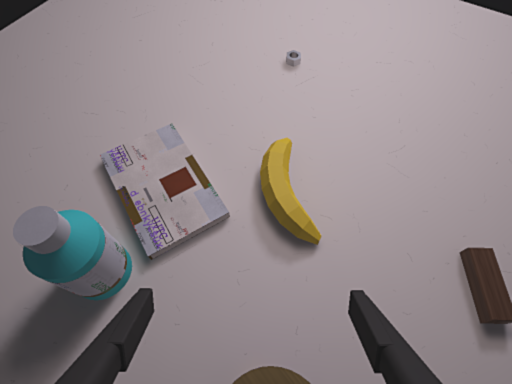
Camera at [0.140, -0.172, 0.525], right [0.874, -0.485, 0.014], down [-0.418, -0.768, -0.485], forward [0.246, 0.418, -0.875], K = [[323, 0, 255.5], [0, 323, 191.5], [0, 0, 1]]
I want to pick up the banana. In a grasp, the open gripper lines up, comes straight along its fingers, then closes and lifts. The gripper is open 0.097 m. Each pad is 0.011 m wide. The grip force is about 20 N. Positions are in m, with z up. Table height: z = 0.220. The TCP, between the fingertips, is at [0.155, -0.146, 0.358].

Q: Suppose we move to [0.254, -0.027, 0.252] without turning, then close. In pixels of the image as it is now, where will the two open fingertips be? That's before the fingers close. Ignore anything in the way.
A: [233, 164] and [329, 165]

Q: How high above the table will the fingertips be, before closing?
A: 0.032 m

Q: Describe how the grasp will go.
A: The fingers miss it, and close on air.

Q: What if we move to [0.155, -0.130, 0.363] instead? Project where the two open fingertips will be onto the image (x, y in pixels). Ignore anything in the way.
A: [141, 269] and [333, 270]

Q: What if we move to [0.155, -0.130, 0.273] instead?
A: [176, 303] and [306, 304]

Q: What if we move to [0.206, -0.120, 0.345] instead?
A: [225, 223] and [385, 225]

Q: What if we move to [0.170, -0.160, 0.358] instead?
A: [193, 311] and [391, 313]
